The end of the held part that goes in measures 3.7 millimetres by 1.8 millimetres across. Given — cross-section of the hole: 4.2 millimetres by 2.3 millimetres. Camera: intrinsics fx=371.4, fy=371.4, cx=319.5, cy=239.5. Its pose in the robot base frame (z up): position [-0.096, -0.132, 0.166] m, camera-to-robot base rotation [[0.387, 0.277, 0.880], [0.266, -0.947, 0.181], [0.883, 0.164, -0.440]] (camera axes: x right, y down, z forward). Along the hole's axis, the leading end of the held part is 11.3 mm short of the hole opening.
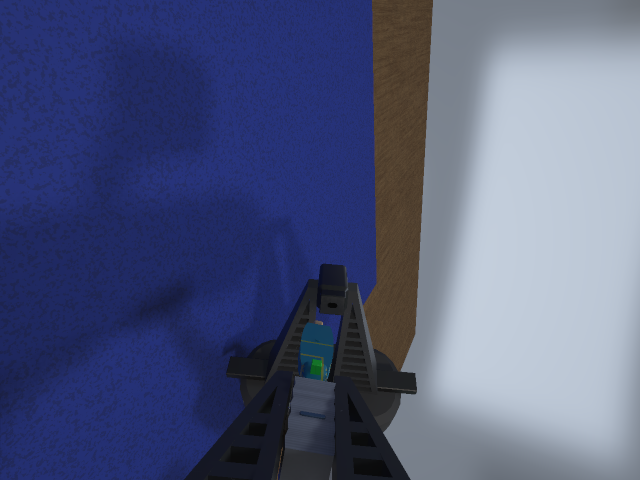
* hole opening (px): (332, 305)
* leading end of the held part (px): (318, 322)
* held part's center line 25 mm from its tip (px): (315, 358)
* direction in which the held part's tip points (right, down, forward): [0.03, -0.25, 0.97]
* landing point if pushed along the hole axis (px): (319, 310)
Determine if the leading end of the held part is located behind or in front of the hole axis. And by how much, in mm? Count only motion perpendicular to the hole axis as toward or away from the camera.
2.4 mm behind
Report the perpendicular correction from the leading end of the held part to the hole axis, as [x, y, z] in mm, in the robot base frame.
[0.8, 3.3, 4.7]
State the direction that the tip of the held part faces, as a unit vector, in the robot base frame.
[0.80, 0.42, -0.44]
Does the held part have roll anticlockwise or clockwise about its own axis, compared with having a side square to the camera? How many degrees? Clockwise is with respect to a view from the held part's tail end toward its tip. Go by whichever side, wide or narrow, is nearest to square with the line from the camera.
Unclear from this view: probably between 23° clockwise and 6° anticlockwise. A closer look or another angle would help.
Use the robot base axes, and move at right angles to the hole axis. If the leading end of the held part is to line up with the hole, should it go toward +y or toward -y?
+y
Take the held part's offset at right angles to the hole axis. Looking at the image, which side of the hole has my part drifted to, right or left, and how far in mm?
Left, 5.3 mm
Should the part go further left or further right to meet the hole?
right
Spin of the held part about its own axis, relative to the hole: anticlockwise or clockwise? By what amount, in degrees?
Hard to tell from this view: probably between 28° clockwise and 1° anticlockwise. I'd look again from closer, or from another side.
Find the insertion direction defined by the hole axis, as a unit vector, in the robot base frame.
[0.80, 0.42, -0.44]
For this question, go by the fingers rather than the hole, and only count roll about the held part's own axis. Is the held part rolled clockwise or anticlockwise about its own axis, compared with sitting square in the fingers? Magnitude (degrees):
Hard to tell from this view: somewhere between 13° clockwise and 16° anticlockwise. A closer look or another angle would help.
